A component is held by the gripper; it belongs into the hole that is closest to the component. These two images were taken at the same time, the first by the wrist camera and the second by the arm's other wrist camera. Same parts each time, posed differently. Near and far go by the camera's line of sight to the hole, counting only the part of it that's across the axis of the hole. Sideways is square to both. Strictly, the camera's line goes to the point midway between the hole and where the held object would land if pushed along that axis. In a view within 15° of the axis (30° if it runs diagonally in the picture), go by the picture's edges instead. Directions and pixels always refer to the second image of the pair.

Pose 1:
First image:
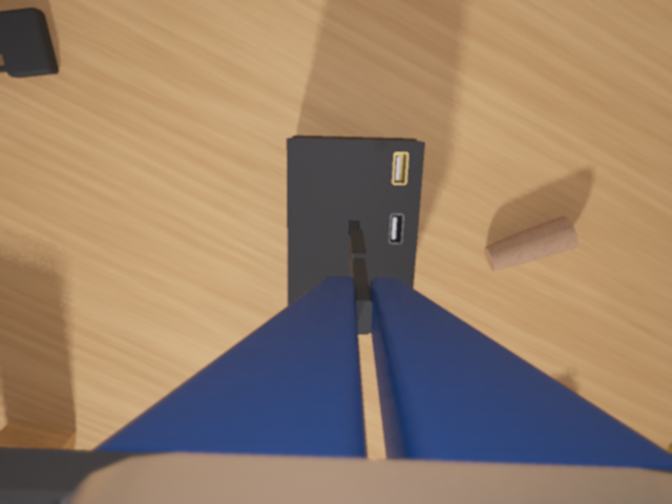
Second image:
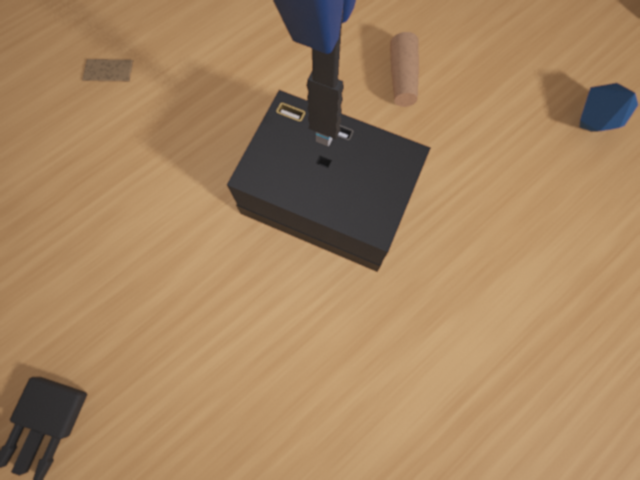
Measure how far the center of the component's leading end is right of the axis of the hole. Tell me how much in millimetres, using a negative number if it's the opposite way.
0.0

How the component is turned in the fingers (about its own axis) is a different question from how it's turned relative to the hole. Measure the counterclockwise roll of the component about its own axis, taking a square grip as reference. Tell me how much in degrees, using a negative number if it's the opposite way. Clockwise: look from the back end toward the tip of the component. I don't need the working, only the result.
0

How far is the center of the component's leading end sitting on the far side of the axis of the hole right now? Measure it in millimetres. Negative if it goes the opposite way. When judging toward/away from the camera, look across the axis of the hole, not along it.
0.0
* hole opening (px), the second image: (323, 161)

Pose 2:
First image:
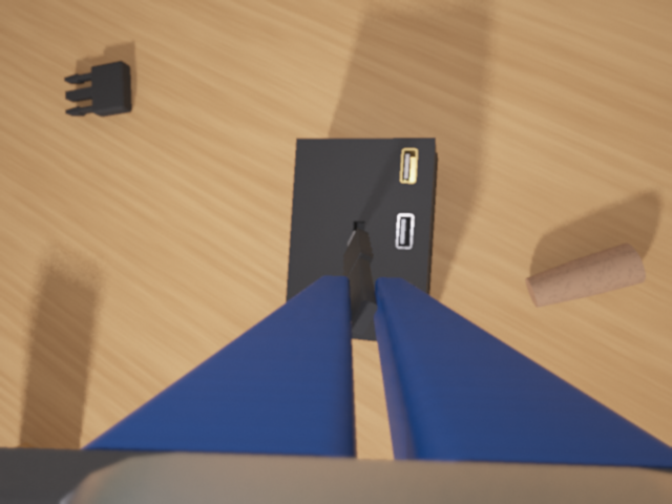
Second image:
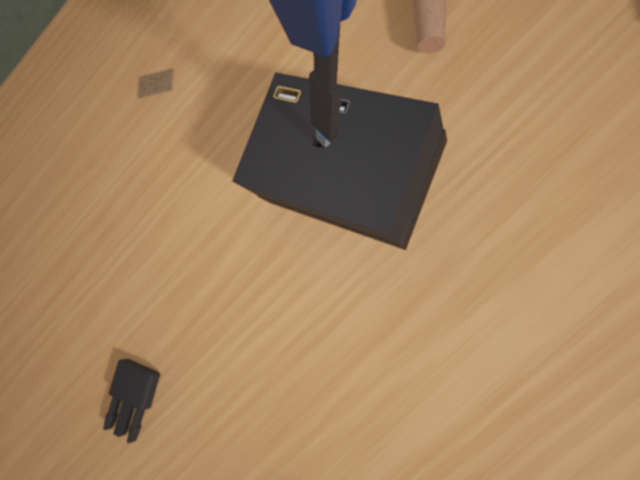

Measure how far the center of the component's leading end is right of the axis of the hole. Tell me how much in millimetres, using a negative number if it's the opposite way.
1.9

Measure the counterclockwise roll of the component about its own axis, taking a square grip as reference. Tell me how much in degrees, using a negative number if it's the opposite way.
-24

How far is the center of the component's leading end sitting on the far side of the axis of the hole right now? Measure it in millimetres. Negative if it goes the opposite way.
-3.9
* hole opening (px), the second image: (320, 142)

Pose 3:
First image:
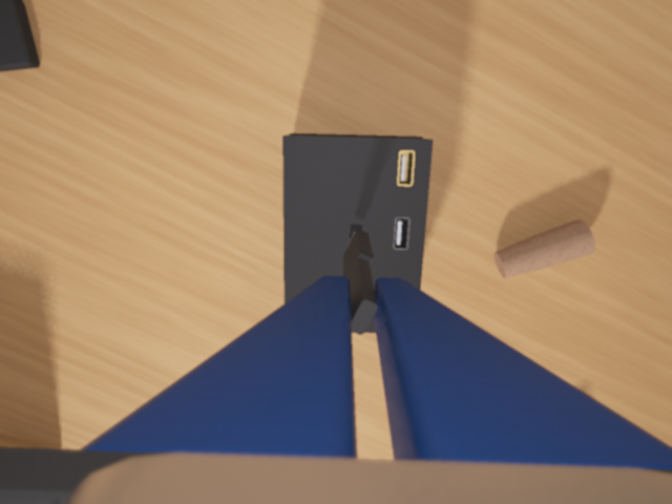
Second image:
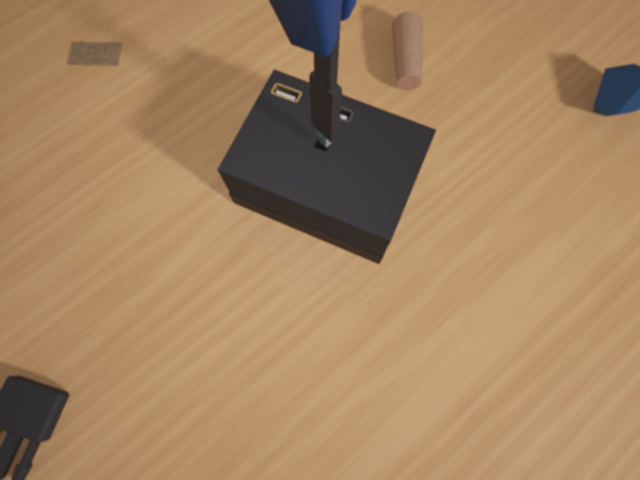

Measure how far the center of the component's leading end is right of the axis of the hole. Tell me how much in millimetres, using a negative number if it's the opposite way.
1.5

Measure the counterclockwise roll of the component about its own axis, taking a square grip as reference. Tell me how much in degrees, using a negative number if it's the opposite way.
-24

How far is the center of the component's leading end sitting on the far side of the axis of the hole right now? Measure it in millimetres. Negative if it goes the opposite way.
-1.0
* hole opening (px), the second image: (321, 145)
